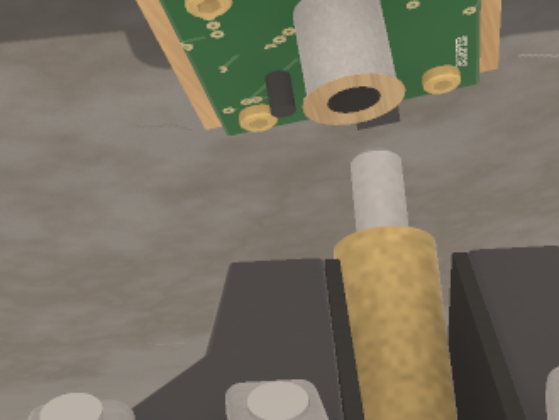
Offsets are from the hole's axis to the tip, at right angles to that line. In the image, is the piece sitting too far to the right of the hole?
Yes
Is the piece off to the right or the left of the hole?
It's off to the right.
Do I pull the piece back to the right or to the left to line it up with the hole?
left
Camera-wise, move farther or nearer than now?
Farther
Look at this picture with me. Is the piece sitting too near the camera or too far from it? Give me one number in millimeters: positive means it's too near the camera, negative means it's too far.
+3 mm
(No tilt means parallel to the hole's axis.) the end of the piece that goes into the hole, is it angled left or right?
right
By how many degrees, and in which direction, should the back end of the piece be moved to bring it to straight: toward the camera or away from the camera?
5°, away from the camera
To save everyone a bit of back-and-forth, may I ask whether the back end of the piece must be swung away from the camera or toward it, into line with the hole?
Away
